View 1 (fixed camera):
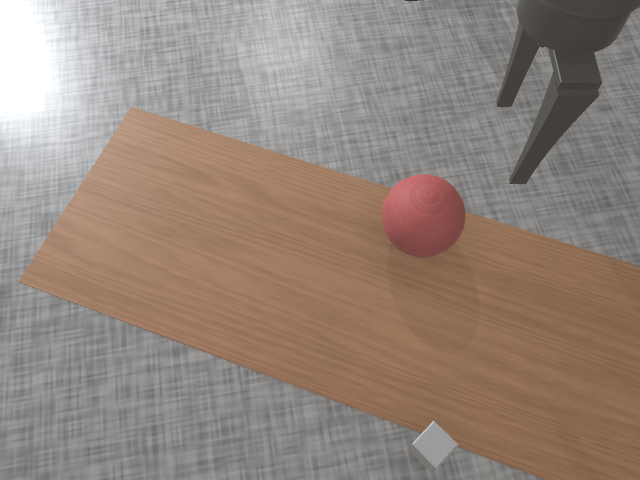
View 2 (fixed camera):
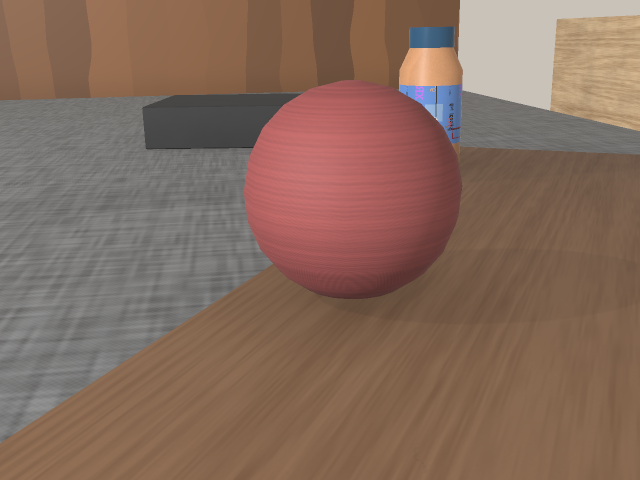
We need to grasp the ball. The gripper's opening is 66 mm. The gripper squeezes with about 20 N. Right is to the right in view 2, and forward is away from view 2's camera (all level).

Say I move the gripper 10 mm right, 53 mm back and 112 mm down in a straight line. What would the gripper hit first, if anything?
The ball
